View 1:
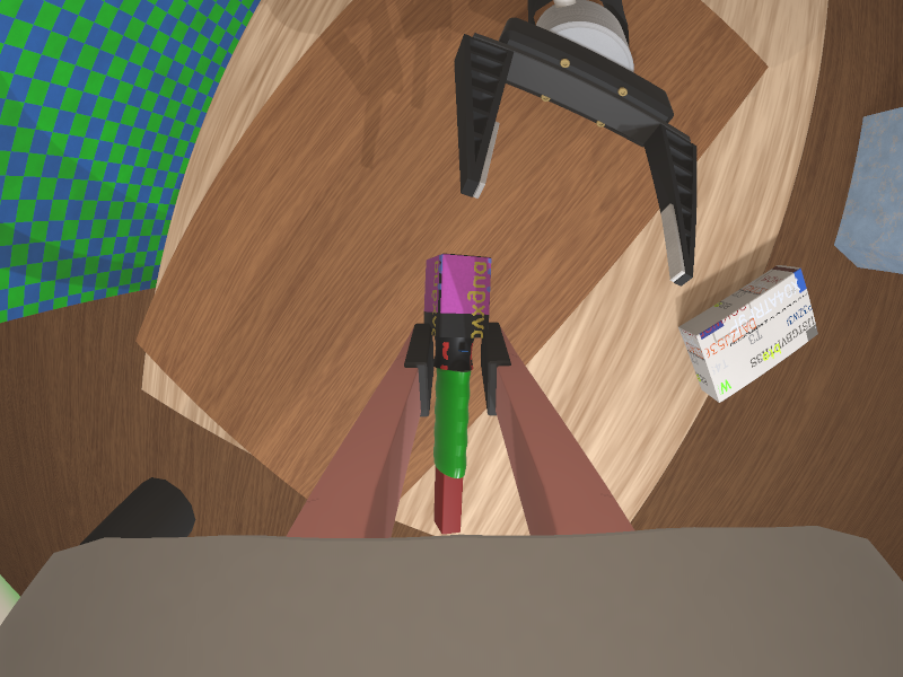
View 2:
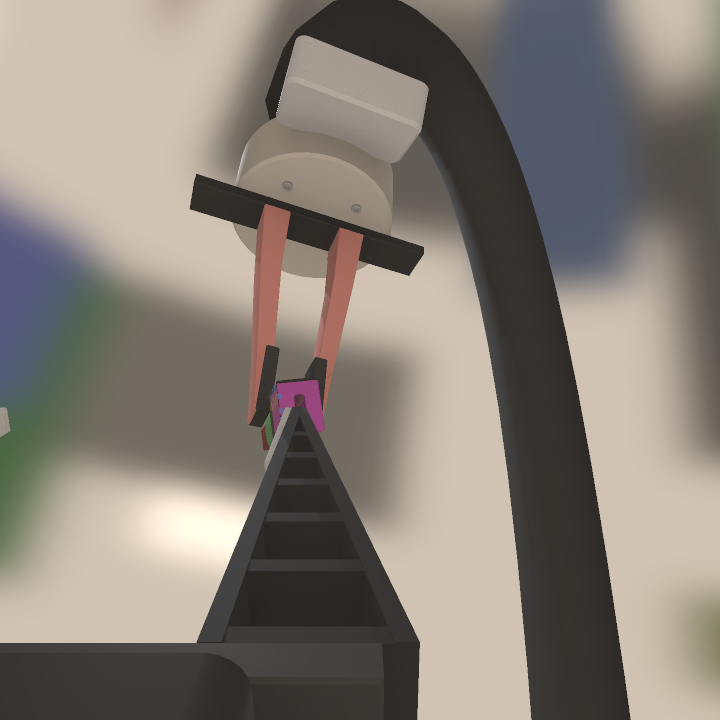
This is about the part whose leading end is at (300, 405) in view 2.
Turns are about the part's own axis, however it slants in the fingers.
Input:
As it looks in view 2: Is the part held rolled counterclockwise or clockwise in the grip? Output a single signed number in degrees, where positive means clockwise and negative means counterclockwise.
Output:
-18.4
